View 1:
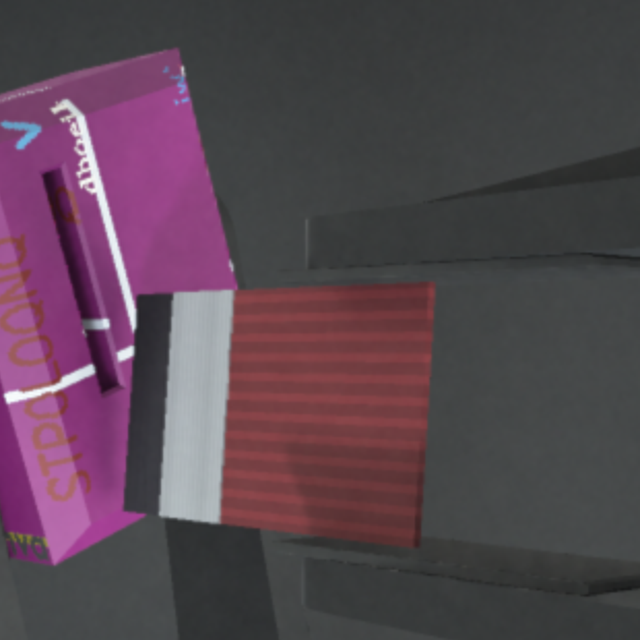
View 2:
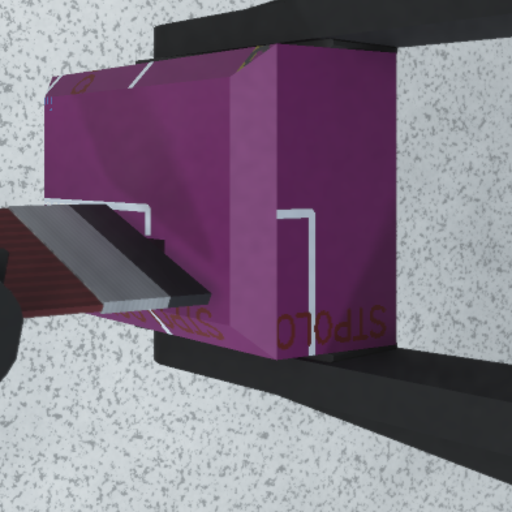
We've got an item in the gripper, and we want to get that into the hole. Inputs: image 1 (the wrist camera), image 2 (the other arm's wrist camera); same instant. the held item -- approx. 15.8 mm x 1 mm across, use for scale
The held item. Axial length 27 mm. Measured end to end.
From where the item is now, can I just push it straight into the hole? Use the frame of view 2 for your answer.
Not yet. Twist the item 24° anticlockwise, as seen from its back end. Move the item 0.8 mm toward the top of the picture and 9.4 mm away from the viewer. Then slide it straight in.
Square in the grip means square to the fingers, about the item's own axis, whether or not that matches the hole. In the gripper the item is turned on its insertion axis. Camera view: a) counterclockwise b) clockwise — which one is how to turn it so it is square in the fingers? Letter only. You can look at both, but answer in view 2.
a
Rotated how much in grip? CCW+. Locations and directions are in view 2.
-4°
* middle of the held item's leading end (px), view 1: [135, 403]
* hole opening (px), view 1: [83, 281]
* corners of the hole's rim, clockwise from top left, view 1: [44, 173], [63, 166], [122, 385], [104, 393]
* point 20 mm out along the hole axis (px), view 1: [283, 269]
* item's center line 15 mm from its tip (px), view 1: [283, 409]
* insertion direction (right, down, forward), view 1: [-0.60, -0.01, 0.80]
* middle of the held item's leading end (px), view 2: [153, 250]
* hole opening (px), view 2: [107, 243]
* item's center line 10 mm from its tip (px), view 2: [51, 255]
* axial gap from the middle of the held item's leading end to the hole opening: 1.8 mm
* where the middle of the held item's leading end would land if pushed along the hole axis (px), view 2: [170, 249]
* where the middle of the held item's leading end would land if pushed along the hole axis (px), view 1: [119, 402]
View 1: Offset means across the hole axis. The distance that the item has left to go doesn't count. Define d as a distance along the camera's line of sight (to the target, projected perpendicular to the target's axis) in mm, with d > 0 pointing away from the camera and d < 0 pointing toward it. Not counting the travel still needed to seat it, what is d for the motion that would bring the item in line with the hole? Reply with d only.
-3.2
